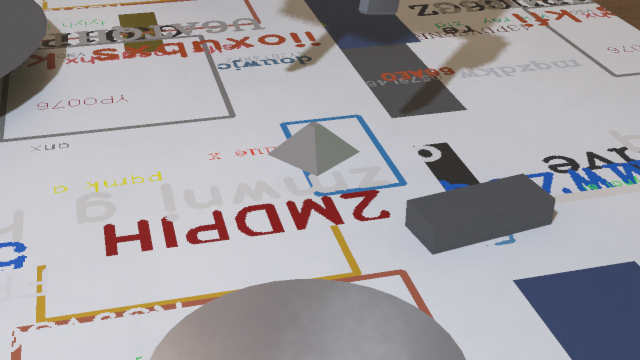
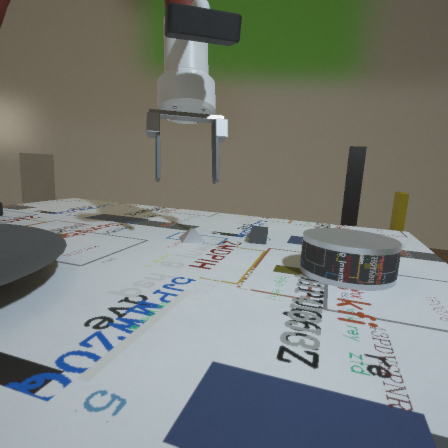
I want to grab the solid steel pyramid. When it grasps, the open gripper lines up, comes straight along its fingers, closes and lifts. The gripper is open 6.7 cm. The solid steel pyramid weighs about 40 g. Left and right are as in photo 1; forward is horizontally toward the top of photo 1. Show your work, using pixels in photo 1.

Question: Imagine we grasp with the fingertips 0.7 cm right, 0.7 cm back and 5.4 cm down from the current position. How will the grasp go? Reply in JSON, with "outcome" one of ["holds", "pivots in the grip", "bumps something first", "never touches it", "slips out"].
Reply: Open fingertips: (272, 94) and (385, 139)
Their height above the table: 1.8 cm
Way in: clear.
Between the pads: nothing. They close 0.4 cm short of it.
Answer: {"outcome": "never touches it"}
